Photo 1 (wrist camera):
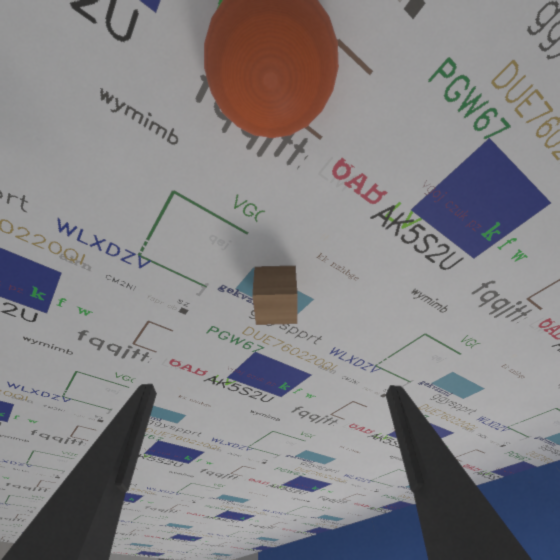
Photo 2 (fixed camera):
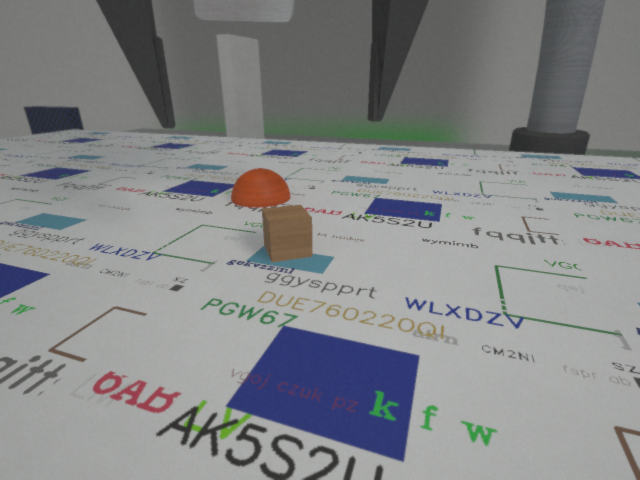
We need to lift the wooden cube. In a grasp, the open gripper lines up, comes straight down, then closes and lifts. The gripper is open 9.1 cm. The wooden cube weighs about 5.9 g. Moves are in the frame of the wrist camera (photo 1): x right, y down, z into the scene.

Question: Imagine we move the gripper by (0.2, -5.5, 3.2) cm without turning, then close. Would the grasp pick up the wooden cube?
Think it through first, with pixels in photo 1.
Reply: Open fingertips: (182, 253) and (369, 255)
Their height above the table: 0.4 cm
Way in: clear.
Between the pads: nothing. They close 0.7 cm to the side of it.
Answer: No.

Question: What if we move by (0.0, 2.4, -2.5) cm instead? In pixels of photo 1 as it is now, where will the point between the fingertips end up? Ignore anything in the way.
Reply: (270, 488)

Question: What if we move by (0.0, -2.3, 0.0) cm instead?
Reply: (272, 330)

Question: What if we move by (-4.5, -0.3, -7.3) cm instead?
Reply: (3, 509)

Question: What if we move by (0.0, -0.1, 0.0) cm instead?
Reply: (272, 386)

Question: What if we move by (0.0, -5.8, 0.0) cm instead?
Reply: (272, 239)

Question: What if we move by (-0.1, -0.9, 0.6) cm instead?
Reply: (270, 361)
